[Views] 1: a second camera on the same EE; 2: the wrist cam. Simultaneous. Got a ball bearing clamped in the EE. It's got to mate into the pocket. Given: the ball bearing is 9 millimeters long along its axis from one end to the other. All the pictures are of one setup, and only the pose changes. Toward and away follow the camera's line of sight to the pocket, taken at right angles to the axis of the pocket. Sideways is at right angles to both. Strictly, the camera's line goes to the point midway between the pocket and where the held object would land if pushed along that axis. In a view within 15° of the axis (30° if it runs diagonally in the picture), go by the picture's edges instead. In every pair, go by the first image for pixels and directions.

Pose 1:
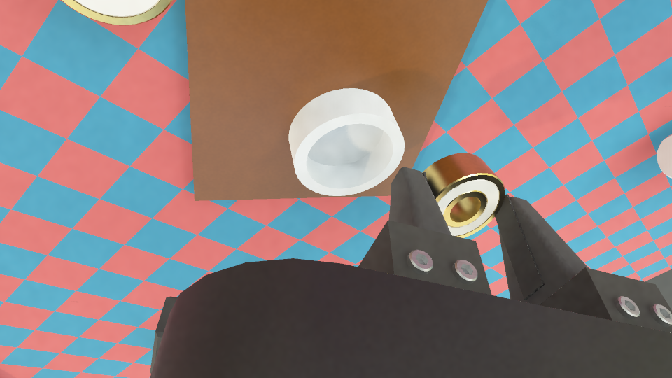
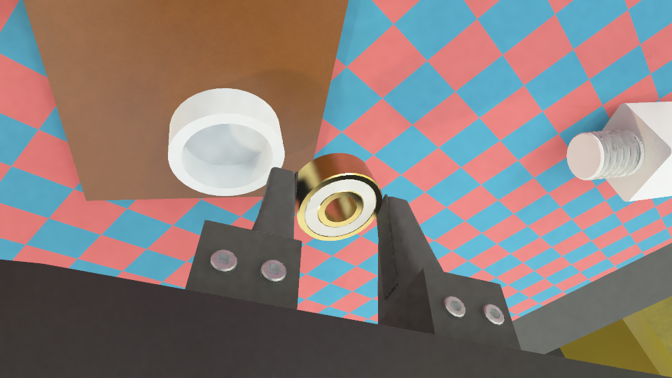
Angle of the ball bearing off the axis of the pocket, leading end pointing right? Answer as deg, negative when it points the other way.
-7

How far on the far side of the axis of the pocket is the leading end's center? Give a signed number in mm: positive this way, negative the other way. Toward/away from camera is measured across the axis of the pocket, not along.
17

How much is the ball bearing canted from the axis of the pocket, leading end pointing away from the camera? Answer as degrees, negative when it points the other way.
6

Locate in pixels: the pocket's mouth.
(350, 158)

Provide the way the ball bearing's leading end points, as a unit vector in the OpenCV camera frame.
[-0.28, -0.62, 0.74]

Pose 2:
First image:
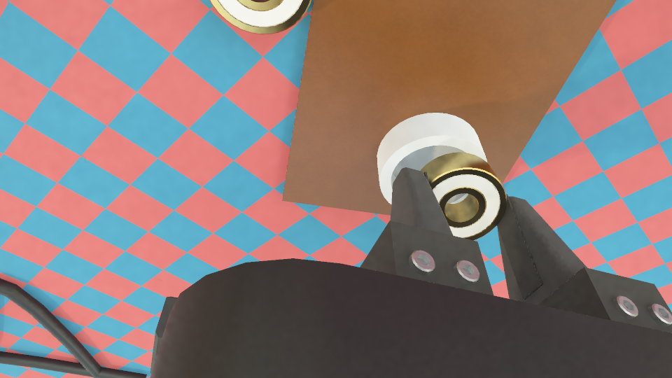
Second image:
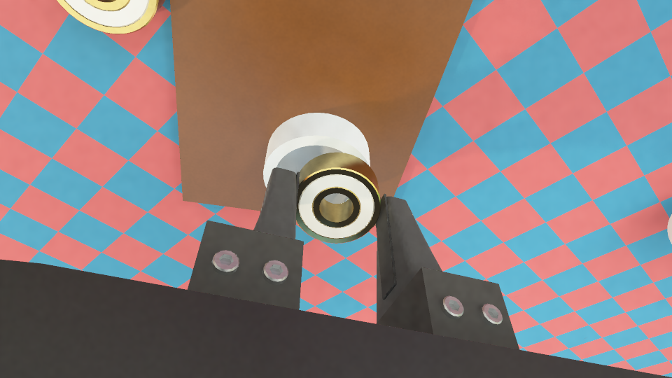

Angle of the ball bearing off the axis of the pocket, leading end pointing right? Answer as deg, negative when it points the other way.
-4

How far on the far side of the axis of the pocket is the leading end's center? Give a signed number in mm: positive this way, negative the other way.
3

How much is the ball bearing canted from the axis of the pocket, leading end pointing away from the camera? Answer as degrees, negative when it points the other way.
14

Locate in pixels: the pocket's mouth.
(433, 178)

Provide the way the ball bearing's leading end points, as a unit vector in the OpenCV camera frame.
[0.01, -0.49, 0.87]

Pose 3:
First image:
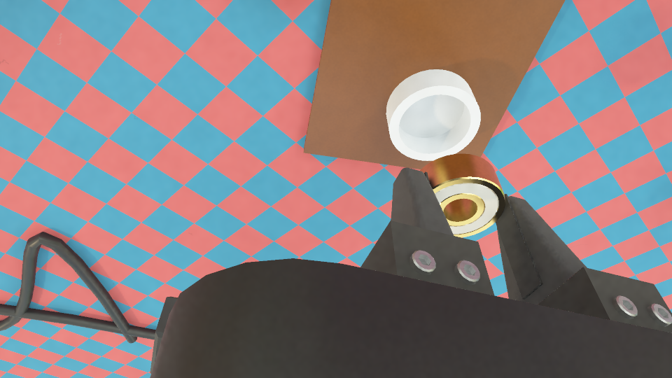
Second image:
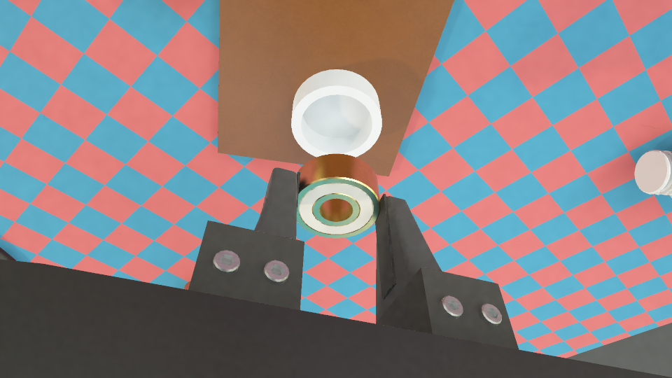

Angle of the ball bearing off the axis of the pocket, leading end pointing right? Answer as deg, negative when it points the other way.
1

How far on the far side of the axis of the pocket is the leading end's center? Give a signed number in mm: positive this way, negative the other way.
-2

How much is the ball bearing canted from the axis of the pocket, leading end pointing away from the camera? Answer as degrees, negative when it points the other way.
0

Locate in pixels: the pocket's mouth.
(434, 125)

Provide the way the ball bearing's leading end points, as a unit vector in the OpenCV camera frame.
[0.00, -0.69, 0.72]

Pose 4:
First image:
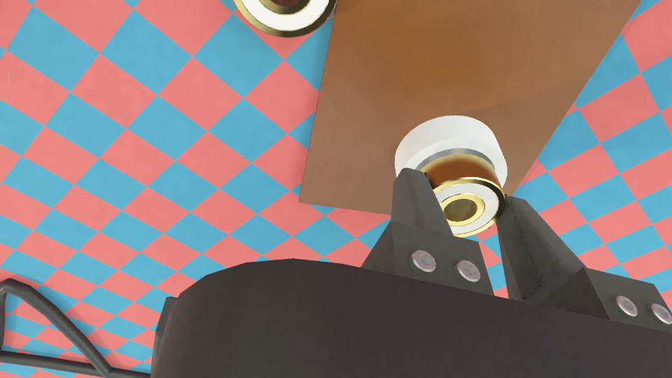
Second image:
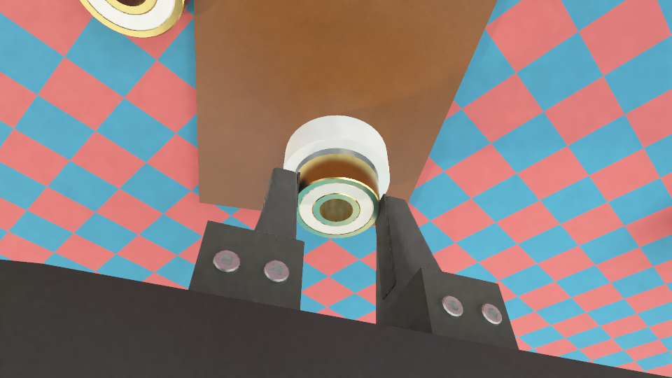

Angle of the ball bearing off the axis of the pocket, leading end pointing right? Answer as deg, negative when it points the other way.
0

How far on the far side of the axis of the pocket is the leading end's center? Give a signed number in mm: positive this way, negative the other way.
0

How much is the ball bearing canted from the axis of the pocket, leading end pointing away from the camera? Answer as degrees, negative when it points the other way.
0

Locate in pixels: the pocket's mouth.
(451, 181)

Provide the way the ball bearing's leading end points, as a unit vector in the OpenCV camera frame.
[-0.01, -0.69, 0.72]
